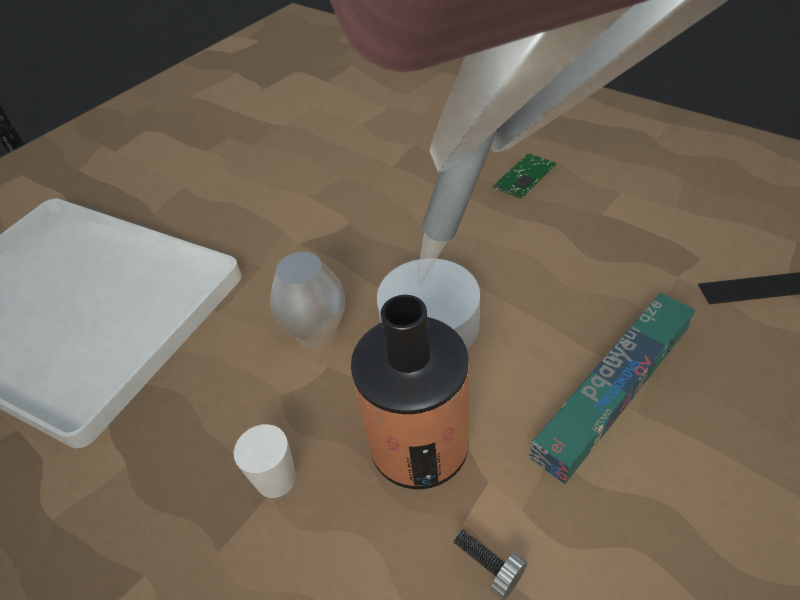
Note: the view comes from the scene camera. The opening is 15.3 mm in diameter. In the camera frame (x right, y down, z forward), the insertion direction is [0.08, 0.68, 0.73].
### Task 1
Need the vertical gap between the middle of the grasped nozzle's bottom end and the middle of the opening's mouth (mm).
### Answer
6.8
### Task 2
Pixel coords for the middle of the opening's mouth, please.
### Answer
(403, 310)
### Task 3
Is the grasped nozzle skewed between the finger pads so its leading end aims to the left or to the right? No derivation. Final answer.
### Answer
left
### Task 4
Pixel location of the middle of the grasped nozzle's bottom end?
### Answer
(418, 283)
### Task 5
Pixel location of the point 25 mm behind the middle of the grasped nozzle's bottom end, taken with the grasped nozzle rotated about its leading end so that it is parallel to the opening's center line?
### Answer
(414, 236)
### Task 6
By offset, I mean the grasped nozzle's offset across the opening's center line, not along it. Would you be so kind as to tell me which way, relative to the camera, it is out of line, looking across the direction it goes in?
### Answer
Away from the camera
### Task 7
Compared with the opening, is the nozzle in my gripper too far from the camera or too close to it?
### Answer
It's too far from the camera.
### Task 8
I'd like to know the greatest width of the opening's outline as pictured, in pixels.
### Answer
38
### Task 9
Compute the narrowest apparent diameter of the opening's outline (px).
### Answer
28
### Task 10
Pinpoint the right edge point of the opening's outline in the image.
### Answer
(422, 309)
